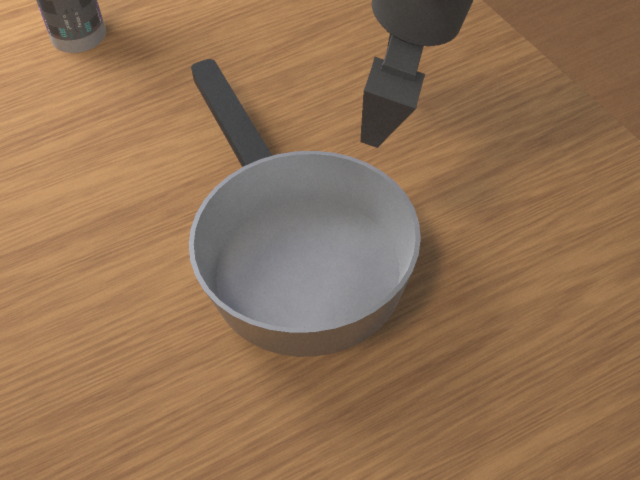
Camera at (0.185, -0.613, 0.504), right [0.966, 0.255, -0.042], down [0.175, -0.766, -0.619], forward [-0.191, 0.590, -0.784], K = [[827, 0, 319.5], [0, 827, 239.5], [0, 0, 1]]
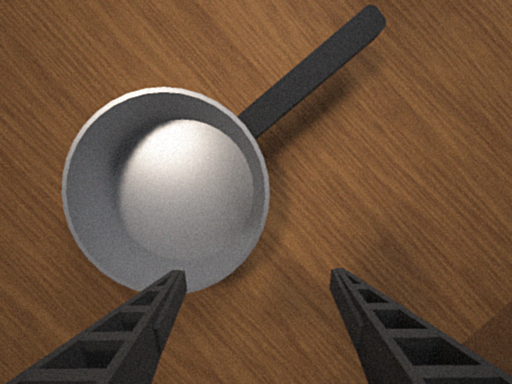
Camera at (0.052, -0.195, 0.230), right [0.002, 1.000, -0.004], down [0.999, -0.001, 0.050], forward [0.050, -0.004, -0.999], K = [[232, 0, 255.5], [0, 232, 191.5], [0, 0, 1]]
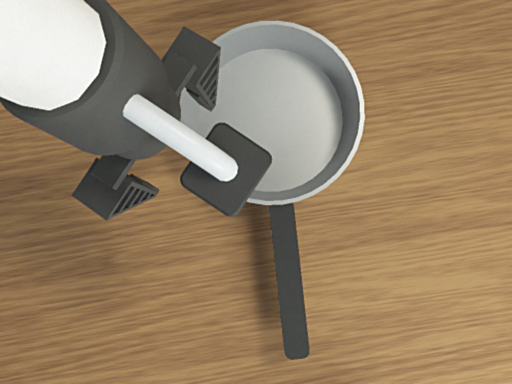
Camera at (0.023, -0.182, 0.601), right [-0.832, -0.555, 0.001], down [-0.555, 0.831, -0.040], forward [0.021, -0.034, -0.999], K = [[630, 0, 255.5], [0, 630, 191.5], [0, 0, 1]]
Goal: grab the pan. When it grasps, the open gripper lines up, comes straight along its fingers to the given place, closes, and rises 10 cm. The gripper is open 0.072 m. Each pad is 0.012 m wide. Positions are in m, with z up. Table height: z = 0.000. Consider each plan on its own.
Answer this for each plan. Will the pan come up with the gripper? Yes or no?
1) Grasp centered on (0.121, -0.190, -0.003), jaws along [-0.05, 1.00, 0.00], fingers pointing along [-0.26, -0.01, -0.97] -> No
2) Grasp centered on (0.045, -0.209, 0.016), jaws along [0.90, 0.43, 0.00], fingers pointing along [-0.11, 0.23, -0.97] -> No
